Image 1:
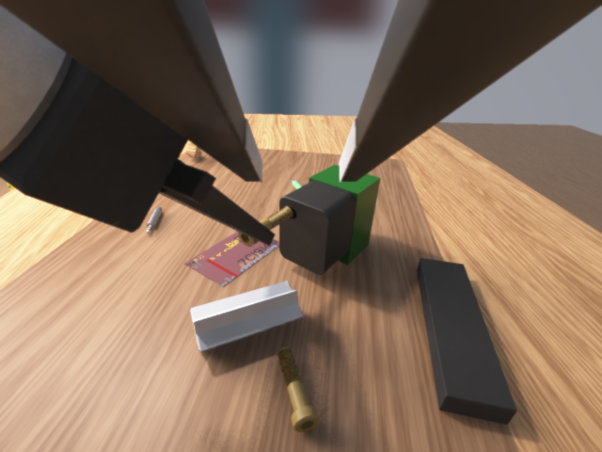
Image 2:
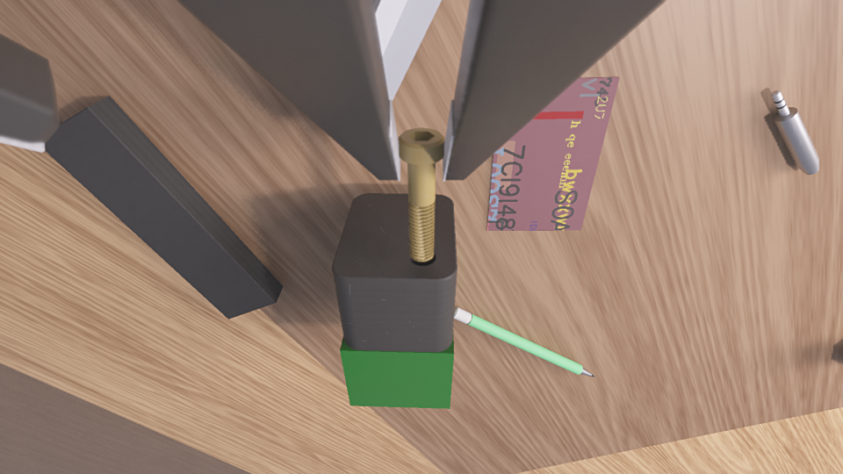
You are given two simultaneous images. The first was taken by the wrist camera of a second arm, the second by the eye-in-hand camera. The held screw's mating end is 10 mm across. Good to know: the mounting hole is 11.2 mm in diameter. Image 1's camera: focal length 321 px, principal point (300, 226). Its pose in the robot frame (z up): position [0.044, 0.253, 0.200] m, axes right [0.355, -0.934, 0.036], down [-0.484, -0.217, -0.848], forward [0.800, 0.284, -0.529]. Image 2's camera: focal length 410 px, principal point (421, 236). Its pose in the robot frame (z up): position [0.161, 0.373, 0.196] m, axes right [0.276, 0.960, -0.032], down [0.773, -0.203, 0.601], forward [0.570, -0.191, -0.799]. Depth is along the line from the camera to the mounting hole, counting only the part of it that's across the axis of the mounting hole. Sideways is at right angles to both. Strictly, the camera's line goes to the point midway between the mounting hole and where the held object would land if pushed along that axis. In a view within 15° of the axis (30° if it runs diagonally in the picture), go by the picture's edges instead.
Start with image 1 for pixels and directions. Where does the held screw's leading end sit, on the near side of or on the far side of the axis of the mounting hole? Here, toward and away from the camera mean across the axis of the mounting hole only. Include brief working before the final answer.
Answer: Image 1: tip at (288, 211), mounting hole at (291, 213)
Image 2: tip at (421, 254), mounting hole at (422, 257)
Let g be the gap along the axis, d the offset away from image 1's camera, and s the offset downward in image 1
s ≈ -2.7 mm
In image 1 it looks 1.5 mm out along the axis: 0.73 g + 0.69 d = 1.5
In image 2 it looks -0.4 mm across the axis (right is positive): 0.75 d - 0.66 s = -0.4
Solving: g = 4.8 mm, d = -2.9 mm
=> Near side
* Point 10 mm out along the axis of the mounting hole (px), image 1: (284, 218)
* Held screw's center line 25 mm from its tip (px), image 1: (268, 223)
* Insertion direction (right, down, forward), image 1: [0.60, -0.41, 0.69]
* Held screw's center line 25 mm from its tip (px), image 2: (421, 201)
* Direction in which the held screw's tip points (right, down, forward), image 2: [0.00, 0.80, 0.60]
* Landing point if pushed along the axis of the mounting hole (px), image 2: (421, 263)
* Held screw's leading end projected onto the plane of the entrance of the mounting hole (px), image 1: (292, 209)
